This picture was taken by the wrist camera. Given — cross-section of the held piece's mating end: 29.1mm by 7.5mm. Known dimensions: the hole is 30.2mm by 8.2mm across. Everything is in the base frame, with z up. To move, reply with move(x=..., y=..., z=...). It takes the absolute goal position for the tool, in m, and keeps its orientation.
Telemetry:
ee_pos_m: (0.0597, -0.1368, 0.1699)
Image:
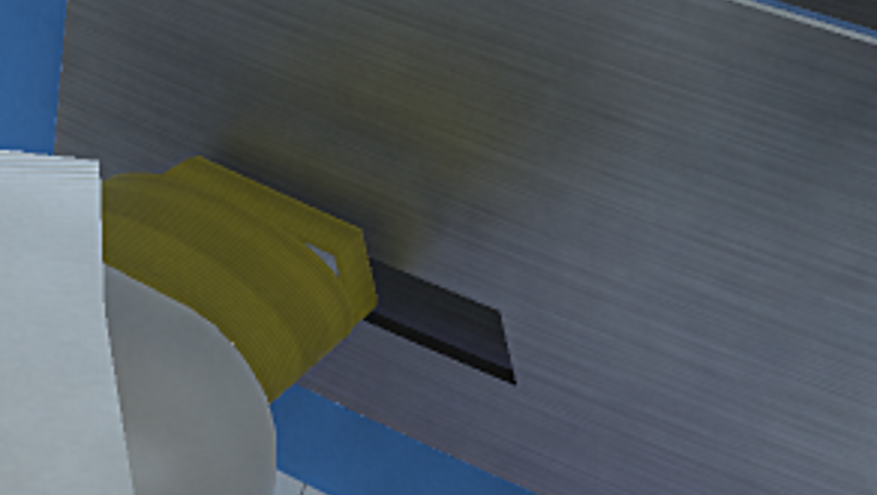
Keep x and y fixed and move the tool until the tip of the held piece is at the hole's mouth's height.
move(x=0.0597, y=-0.1368, z=0.1677)

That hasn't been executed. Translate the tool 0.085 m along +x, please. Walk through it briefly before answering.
Now at (0.0597, -0.1368, 0.1699)
Move by (0.0850, 0.0000, 0.0000)
x: 0.0597 + 0.0850 = 0.1447
y: -0.1368 + 0.0000 = -0.1368
z: 0.1699 + 0.0000 = 0.1699
=> move(x=0.1447, y=-0.1368, z=0.1699)
